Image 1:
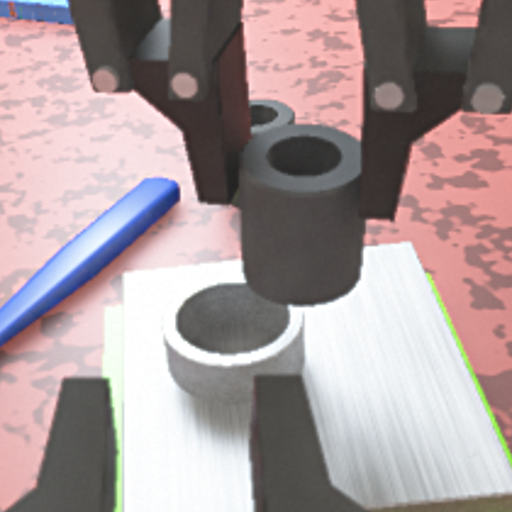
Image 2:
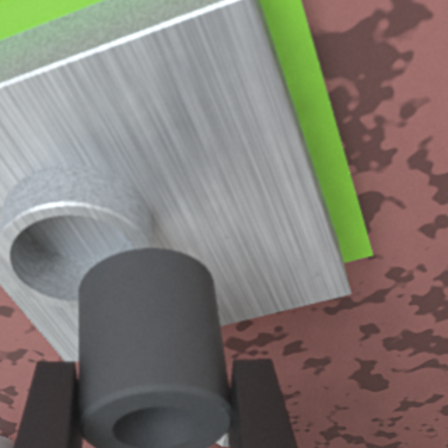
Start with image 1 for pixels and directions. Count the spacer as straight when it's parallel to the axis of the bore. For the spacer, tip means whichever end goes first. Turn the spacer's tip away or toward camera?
toward

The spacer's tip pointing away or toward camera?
away

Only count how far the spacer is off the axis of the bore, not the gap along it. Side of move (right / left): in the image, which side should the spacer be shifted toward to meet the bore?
Left

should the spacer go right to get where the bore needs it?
no

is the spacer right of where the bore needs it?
yes

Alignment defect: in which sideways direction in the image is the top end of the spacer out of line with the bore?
Right

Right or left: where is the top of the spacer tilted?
right

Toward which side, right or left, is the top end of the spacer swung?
right
